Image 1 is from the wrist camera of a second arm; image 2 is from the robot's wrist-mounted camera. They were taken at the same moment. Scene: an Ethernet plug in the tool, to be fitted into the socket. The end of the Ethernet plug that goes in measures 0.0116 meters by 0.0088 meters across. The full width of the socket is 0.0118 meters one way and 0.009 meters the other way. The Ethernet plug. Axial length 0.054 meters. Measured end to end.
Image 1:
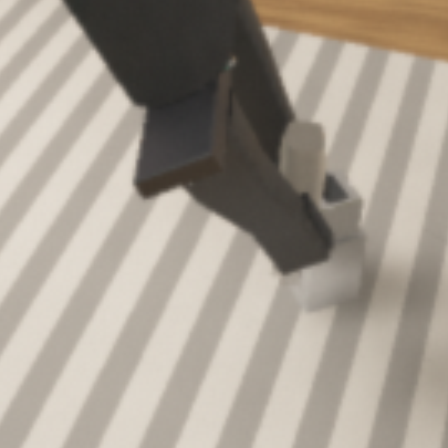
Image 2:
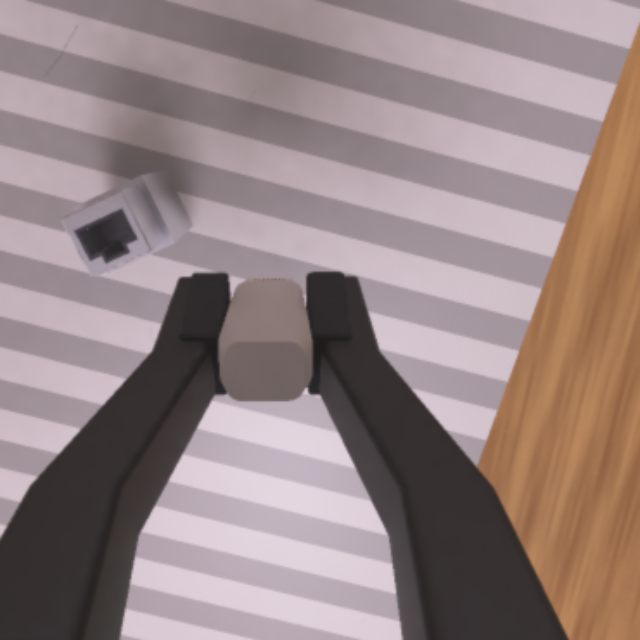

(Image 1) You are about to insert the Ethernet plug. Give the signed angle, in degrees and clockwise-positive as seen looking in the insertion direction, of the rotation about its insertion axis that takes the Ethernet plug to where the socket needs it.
-24°
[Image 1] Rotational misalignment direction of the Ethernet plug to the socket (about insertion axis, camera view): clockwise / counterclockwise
clockwise
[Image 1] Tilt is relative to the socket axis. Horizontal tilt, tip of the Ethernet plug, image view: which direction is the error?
Left
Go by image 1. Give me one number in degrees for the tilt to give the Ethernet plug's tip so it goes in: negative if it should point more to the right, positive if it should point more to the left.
-2°
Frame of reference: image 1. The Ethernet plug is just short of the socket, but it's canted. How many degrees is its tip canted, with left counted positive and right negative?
+2°
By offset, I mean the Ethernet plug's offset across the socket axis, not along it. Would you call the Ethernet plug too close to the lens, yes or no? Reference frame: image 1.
Yes
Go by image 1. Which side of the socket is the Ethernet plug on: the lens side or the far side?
the lens side
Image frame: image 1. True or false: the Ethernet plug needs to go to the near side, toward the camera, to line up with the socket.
False
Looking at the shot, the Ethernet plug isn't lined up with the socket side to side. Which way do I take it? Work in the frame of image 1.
Right
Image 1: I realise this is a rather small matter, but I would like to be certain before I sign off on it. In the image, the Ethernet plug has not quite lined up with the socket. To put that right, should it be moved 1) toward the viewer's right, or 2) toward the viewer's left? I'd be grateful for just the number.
1
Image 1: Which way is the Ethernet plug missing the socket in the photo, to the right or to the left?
It's missing it to the left.
